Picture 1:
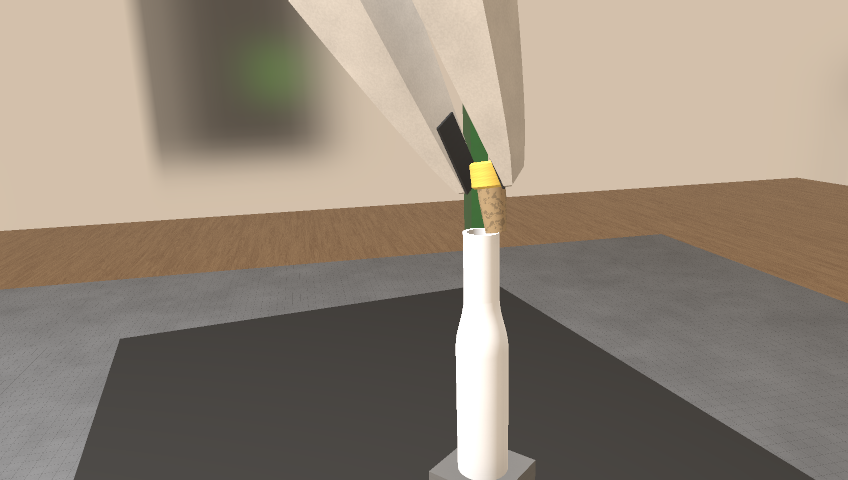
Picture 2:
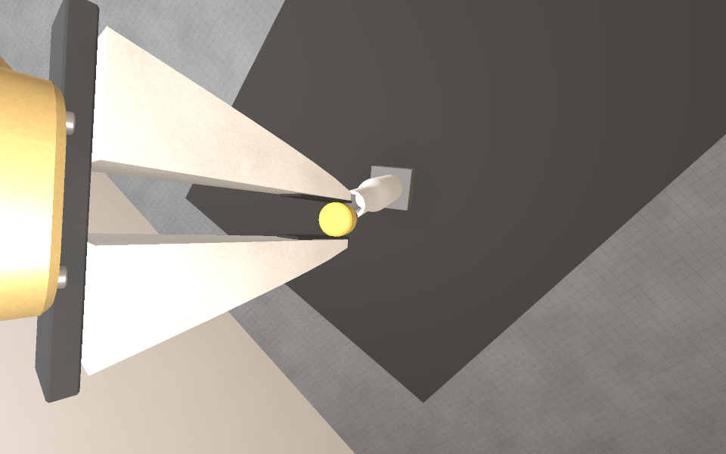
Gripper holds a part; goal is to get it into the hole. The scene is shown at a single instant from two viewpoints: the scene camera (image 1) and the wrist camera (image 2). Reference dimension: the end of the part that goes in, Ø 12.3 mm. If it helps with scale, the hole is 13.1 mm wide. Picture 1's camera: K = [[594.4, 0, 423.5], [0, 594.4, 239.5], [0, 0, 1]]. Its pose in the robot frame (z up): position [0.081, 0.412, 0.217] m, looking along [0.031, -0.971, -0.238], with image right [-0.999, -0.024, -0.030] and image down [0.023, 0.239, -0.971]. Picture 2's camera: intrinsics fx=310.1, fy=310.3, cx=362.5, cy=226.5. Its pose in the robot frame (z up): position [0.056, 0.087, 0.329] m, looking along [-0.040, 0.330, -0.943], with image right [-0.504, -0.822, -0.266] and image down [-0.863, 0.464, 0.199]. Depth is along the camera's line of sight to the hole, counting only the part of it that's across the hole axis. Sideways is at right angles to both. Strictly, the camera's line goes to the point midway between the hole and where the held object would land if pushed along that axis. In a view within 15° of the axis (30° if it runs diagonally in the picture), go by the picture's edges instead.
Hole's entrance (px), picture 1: (481, 231)
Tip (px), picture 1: (496, 231)
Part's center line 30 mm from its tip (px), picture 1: (488, 164)
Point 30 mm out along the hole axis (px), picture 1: (480, 165)
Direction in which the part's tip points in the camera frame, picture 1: [0.12, 0.99, 0.11]
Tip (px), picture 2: (350, 218)
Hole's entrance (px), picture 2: (351, 204)
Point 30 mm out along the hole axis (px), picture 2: (333, 212)
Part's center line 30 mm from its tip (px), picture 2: (335, 219)
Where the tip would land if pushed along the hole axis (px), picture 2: (350, 217)
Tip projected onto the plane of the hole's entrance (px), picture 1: (496, 233)
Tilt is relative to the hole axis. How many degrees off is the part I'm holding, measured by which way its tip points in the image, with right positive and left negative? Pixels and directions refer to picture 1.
6°
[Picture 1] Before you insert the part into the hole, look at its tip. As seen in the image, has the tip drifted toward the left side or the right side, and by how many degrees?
The right side, 6 degrees
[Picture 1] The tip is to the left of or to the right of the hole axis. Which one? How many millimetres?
Right, 6.8 mm
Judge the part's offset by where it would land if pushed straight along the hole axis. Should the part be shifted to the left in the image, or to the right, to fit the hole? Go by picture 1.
It should be shifted to the left.
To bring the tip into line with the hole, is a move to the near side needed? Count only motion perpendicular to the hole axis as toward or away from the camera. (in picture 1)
No
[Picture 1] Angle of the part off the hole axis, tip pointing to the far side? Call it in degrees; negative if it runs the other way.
-7
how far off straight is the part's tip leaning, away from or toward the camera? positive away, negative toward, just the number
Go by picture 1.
-7°
